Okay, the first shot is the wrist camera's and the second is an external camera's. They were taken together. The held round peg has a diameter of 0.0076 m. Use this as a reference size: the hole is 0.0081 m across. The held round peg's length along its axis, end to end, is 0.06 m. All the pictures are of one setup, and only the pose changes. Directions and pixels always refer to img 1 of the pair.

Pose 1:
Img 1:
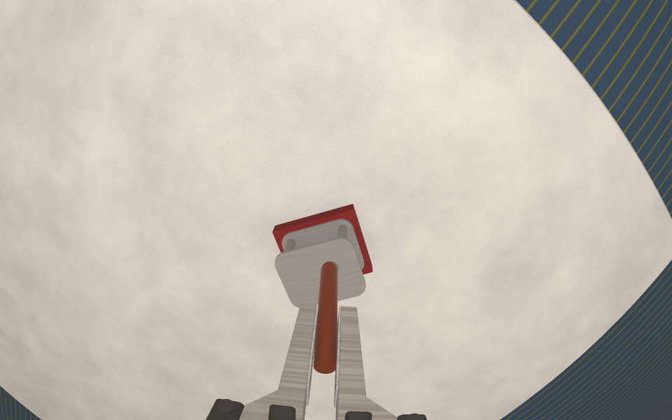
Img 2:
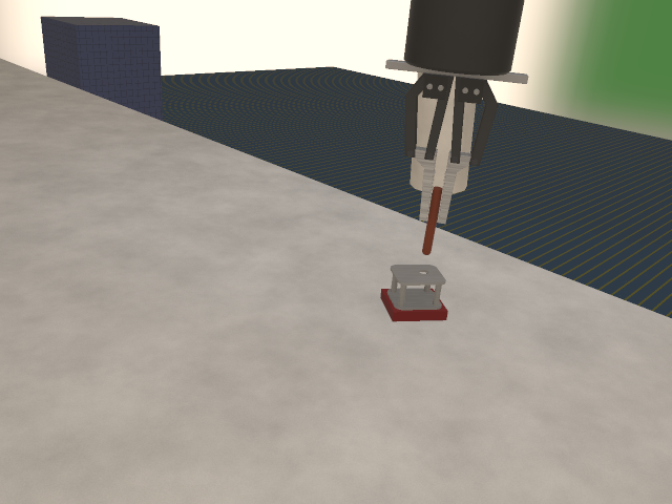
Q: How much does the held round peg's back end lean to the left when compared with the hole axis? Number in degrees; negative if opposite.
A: -1.4

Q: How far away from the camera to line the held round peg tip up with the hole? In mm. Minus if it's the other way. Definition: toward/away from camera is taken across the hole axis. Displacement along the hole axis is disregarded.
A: 8.5
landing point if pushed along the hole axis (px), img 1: [330, 252]

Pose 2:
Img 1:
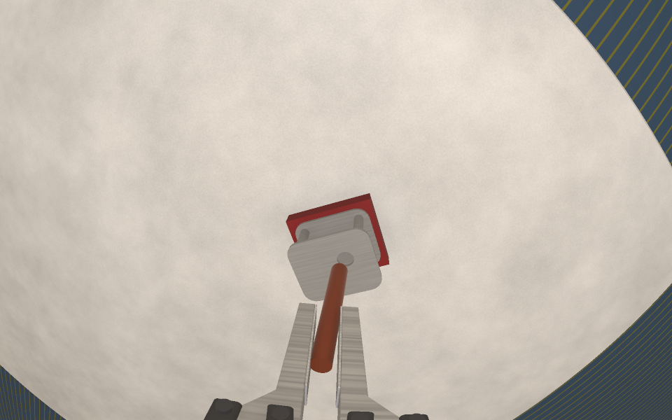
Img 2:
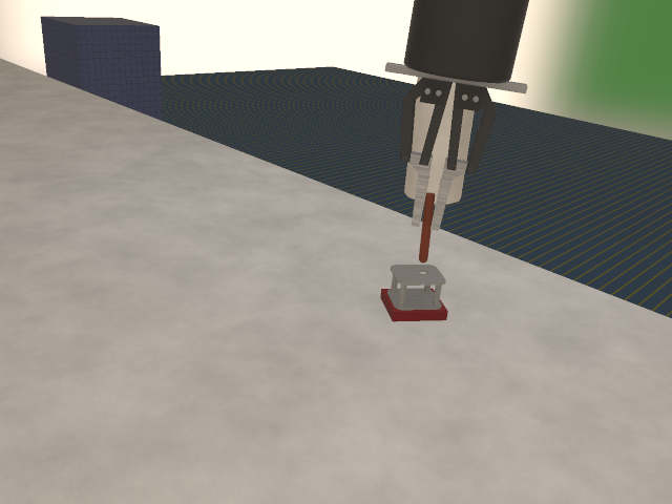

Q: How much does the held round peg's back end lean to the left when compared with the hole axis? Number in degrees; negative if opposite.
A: 2.1

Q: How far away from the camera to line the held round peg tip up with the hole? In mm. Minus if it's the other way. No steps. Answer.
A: 0.6

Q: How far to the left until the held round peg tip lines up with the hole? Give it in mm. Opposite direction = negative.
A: -2.0
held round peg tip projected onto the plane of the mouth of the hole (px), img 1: [341, 257]

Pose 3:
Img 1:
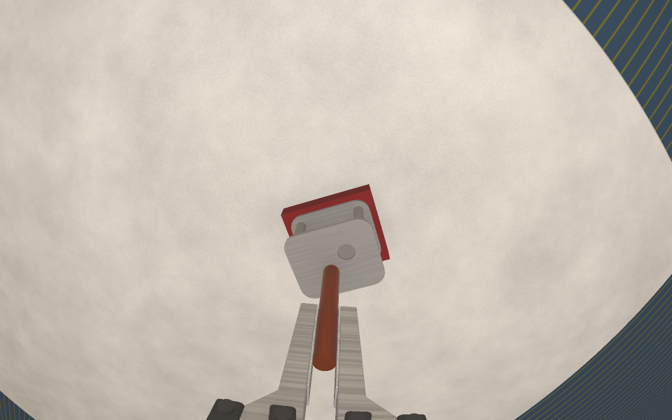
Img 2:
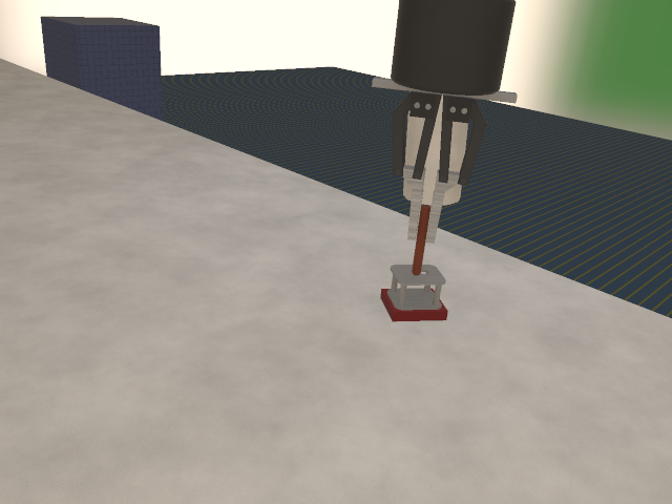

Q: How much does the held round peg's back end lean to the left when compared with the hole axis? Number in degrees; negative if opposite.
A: 0.0

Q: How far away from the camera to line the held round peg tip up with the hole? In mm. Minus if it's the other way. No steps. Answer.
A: -8.8

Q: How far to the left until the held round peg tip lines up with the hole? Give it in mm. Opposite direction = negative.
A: -6.4
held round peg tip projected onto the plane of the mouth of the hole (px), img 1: [331, 268]

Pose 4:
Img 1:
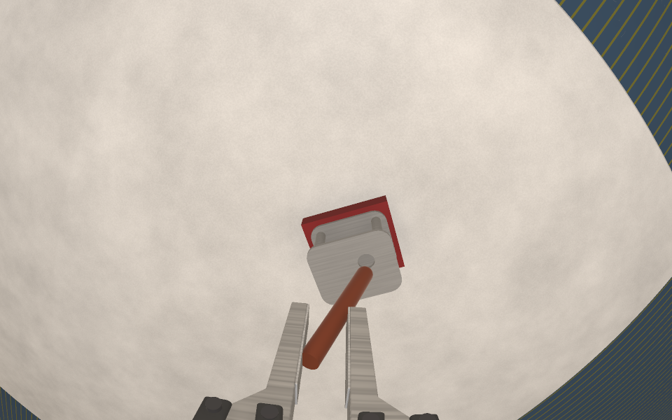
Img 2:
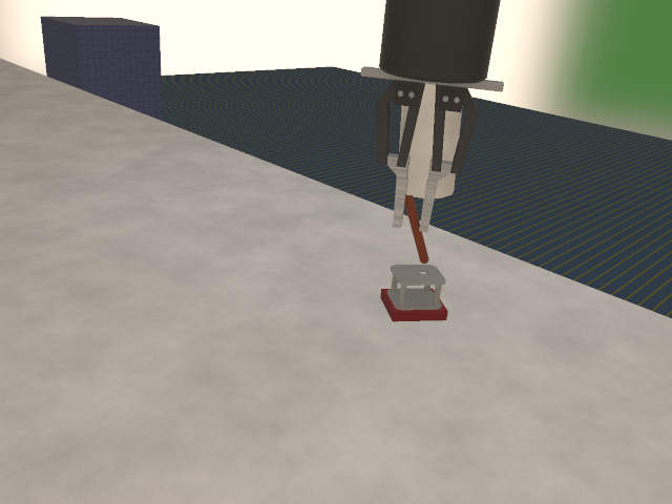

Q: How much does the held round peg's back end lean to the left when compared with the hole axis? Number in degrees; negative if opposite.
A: 21.1

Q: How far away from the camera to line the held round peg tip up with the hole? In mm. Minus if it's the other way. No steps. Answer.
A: 0.0

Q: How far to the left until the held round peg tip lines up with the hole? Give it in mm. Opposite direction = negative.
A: 0.0
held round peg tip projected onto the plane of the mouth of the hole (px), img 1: [366, 261]

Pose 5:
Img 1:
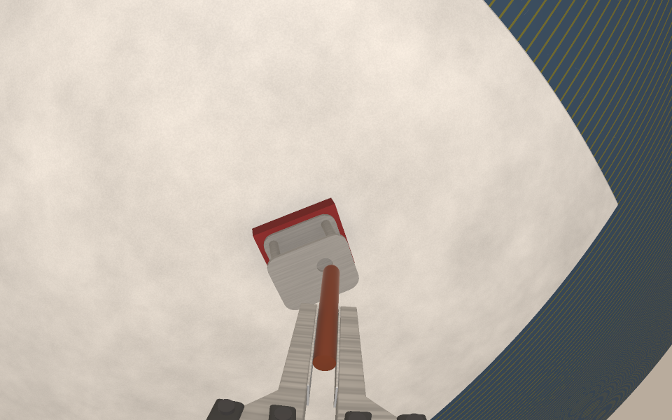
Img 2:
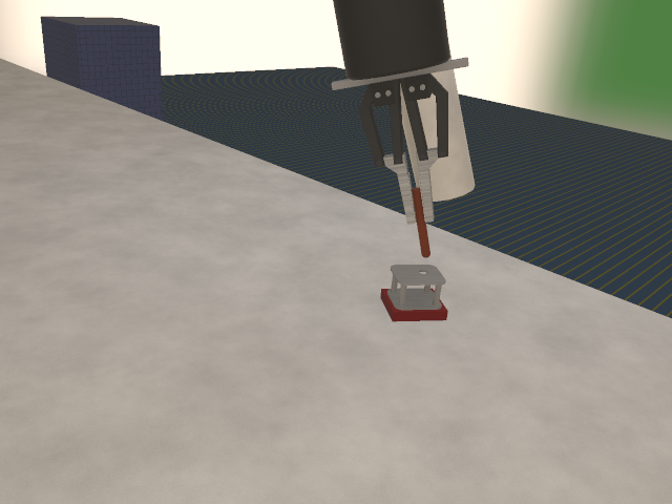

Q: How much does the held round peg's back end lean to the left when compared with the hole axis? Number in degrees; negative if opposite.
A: 14.2

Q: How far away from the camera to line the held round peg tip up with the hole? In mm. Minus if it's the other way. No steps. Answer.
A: 4.4

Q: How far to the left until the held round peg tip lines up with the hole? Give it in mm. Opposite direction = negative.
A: 2.3
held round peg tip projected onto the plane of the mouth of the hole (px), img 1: [326, 256]
